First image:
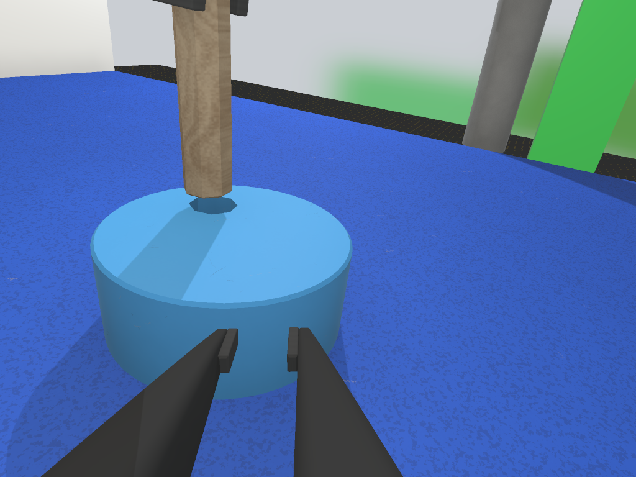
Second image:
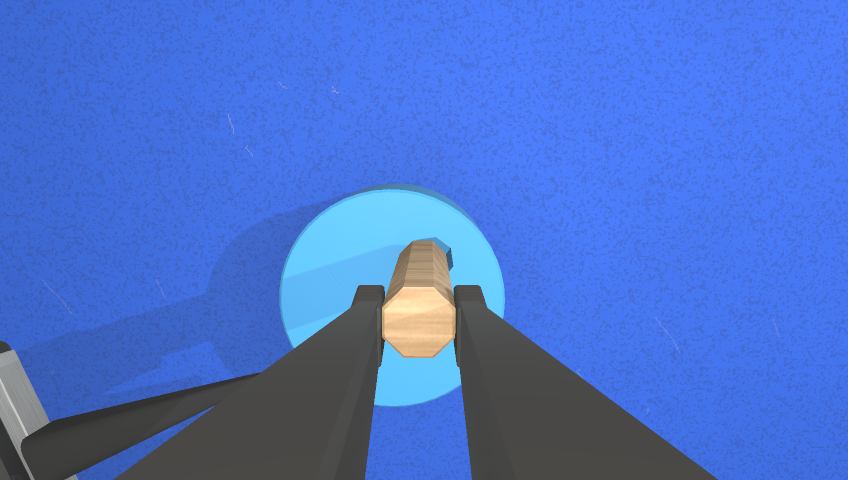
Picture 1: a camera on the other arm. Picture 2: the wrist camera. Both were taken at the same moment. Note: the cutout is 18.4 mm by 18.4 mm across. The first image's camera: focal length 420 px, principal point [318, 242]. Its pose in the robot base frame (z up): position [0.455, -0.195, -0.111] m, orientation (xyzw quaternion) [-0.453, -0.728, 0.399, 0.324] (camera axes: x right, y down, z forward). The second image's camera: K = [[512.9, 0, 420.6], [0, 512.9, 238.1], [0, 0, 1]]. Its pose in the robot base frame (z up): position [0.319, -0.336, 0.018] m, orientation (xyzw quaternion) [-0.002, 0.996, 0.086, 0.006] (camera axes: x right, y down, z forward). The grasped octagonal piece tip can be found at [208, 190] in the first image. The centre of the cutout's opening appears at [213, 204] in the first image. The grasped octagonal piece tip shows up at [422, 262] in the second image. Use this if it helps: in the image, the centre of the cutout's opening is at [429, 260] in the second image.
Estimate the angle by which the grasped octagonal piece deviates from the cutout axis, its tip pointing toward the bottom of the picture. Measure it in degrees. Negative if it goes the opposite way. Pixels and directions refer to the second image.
1

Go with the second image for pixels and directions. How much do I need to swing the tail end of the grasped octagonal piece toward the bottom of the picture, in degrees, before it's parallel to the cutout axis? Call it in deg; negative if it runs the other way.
1

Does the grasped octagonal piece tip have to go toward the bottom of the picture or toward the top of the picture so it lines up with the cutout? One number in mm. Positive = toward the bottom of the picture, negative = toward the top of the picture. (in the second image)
0.5
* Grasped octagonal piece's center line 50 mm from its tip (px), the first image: [203, 56]
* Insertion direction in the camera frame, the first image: [-0.11, 0.88, 0.47]
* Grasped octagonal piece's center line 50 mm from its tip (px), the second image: [420, 295]
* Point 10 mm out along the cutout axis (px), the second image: [429, 265]
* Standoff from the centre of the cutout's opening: 7.1 mm
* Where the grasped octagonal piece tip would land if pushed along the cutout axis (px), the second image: [422, 259]
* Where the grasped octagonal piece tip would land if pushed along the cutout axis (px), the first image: [208, 206]
